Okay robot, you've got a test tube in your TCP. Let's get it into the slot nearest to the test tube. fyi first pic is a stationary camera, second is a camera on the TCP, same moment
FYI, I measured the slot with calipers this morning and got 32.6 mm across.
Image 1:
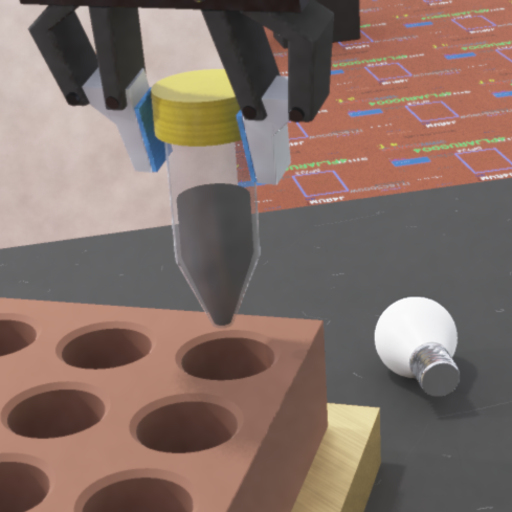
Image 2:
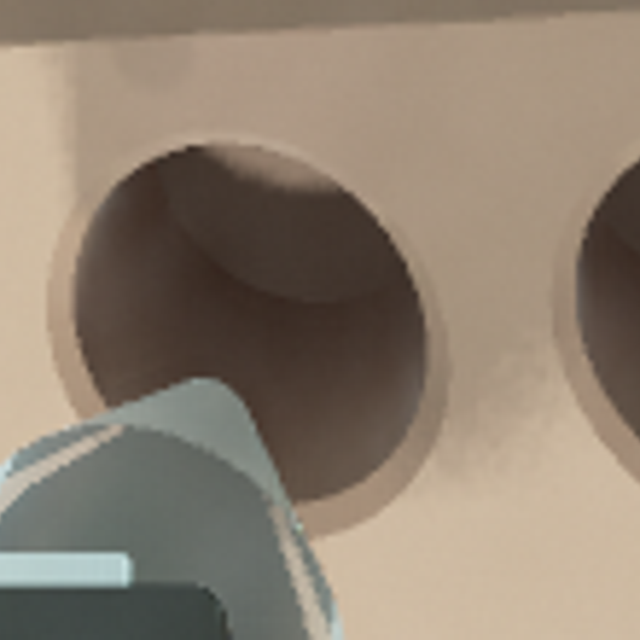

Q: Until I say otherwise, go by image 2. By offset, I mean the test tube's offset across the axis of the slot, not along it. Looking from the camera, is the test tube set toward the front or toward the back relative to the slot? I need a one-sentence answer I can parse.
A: It is set toward the back.
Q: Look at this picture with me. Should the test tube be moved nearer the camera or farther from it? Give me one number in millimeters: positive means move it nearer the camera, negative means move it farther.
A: +2 mm
